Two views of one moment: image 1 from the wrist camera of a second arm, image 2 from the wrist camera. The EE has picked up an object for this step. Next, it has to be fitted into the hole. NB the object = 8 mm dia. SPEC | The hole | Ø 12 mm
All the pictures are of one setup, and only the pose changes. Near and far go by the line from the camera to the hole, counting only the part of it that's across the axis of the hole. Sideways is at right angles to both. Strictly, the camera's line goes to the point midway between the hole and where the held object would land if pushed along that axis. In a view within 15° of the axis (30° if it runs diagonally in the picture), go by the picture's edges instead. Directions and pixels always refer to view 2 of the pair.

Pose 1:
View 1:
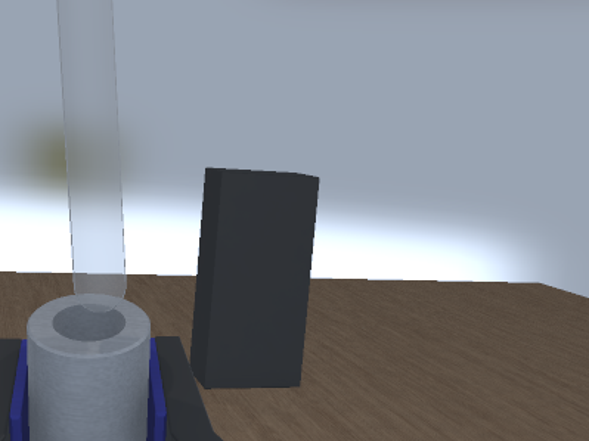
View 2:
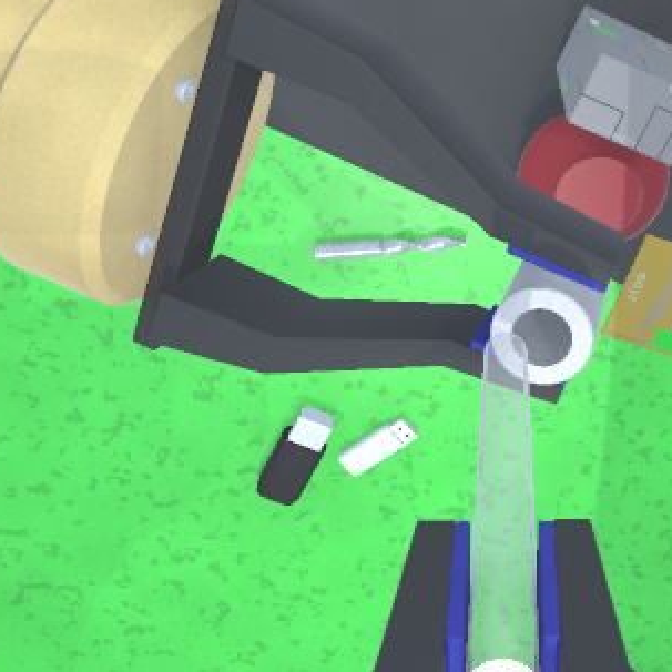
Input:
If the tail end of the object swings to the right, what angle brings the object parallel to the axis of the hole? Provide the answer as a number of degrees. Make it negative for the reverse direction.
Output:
-9
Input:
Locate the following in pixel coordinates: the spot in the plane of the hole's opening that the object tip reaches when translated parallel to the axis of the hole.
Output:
[510, 334]

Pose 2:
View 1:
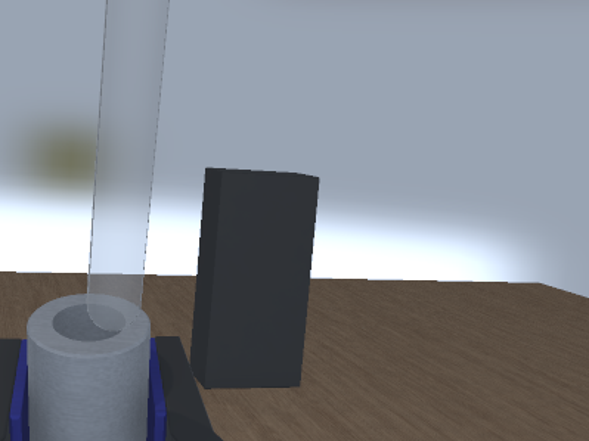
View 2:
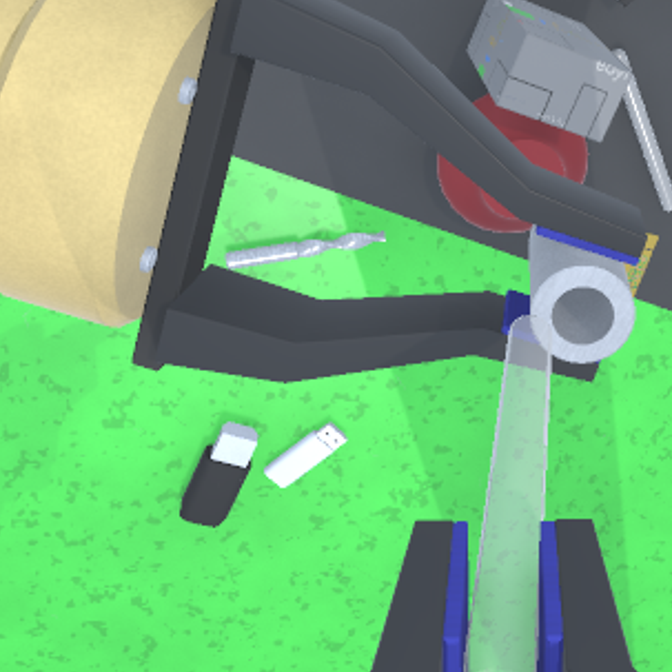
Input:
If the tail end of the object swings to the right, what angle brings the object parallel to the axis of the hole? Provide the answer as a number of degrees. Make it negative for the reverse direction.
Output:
+3
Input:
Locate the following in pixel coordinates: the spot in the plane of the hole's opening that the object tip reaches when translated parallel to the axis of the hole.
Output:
[531, 317]

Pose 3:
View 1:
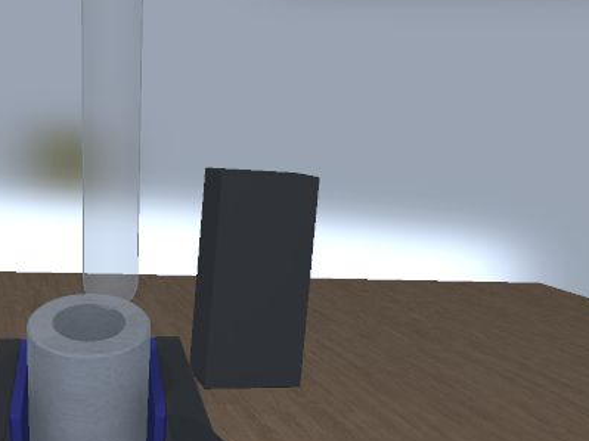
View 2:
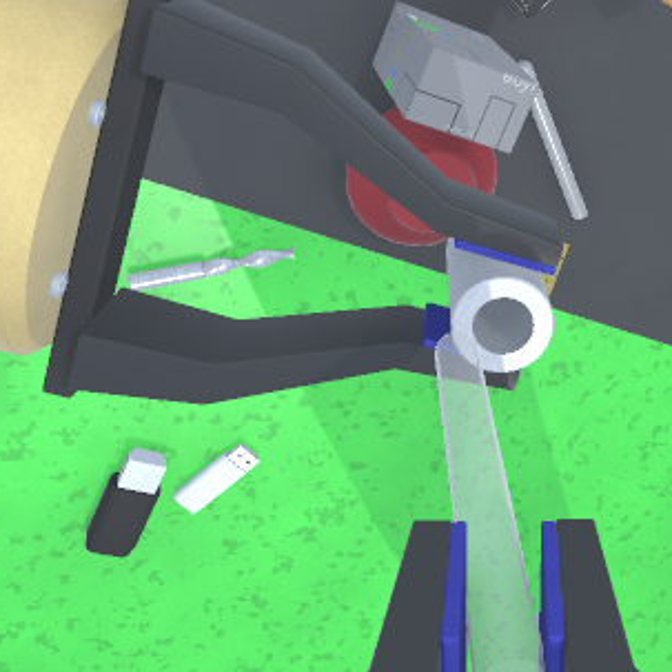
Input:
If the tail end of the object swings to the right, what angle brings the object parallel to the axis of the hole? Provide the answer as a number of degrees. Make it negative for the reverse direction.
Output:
-2
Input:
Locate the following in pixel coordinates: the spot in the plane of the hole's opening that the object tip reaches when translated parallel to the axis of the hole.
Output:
[454, 328]

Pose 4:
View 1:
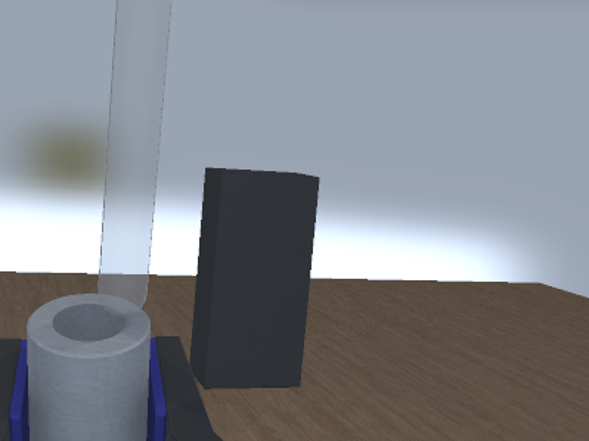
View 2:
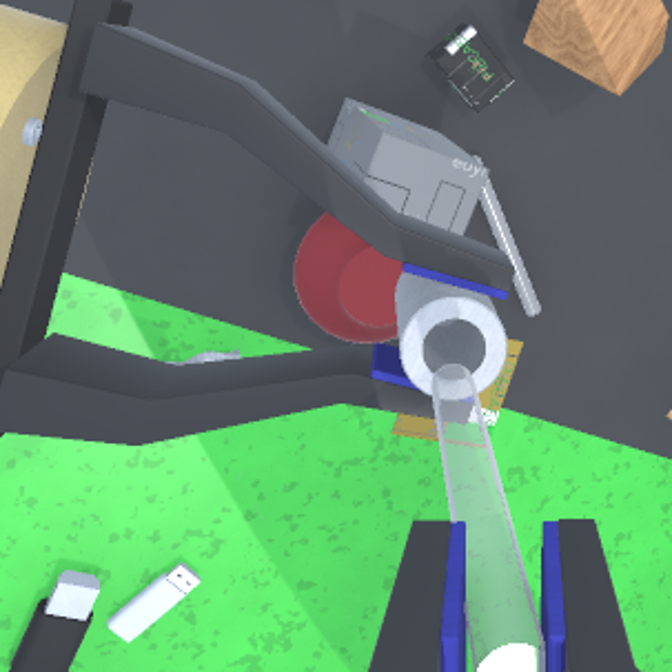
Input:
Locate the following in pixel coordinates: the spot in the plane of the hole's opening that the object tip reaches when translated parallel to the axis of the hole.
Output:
[450, 376]

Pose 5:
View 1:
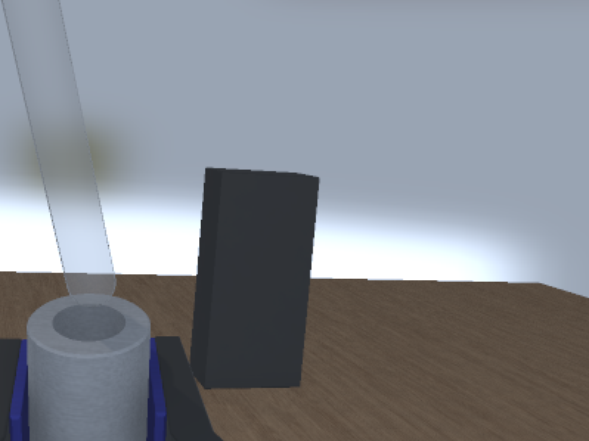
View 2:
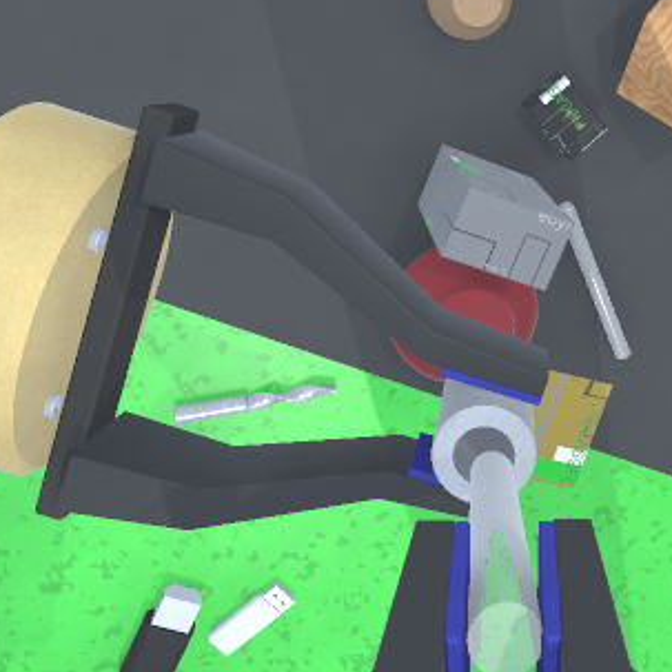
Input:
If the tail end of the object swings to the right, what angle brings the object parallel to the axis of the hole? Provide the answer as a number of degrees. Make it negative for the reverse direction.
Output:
-1
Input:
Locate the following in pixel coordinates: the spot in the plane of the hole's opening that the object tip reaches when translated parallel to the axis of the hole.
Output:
[491, 463]
